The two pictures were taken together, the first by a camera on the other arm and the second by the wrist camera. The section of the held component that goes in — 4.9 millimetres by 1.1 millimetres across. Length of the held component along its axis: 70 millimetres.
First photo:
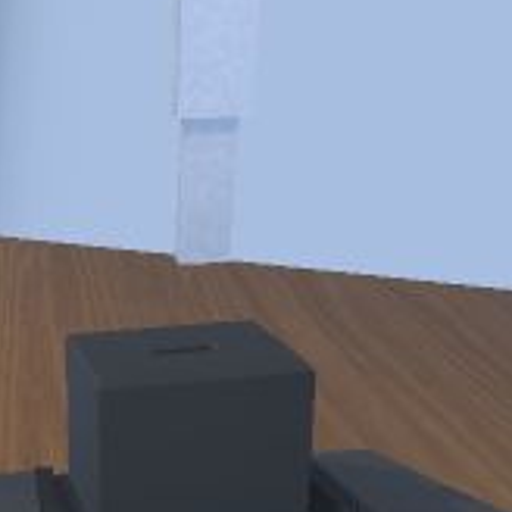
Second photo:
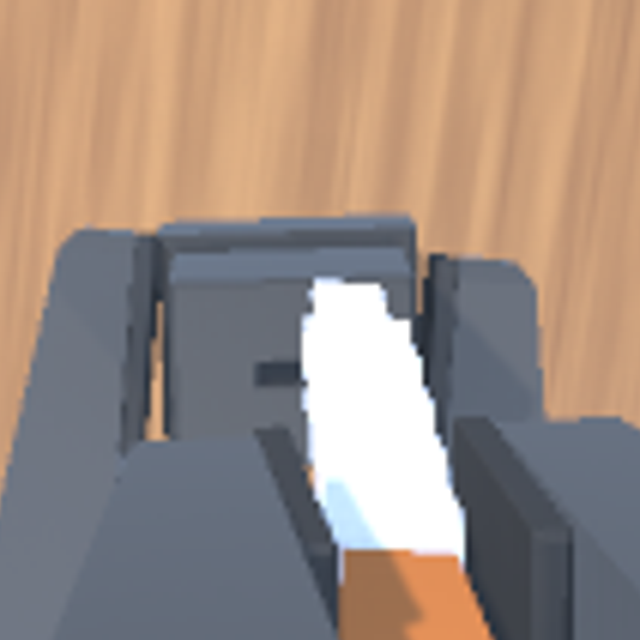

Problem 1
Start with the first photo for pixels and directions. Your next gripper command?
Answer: Swing the held component's back end 6 degrees away from the camera, pivoting on its tip. Twist it 4 degrees counterclockwise, as seen from its back end. Move the held component 1.6 mm left and 8.3 mm toward the camera. Then push it straight in.
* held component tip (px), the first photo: (202, 261)
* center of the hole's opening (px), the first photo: (183, 348)
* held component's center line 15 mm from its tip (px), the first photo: (210, 97)
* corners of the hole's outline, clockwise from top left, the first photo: (150, 348), (210, 343), (216, 349), (155, 354)
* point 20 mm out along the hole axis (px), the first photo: (186, 116)
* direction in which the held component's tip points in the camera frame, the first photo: [0.02, 0.89, 0.45]
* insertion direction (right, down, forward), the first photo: [0.03, 0.94, 0.35]
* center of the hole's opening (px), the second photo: (293, 374)
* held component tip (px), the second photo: (346, 289)
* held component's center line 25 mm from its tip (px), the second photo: (366, 400)
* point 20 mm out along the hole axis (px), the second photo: (299, 436)
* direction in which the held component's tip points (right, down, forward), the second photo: [0.05, -0.28, 0.96]
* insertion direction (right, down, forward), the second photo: [0.05, -0.17, 0.98]
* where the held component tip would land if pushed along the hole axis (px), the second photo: (342, 276)
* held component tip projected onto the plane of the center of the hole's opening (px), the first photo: (201, 321)
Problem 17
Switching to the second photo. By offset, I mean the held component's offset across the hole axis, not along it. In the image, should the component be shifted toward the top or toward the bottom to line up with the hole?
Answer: Toward the bottom
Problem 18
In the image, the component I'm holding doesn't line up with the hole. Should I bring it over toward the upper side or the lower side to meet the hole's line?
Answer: lower
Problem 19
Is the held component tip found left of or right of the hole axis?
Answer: right
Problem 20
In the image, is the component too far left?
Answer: No
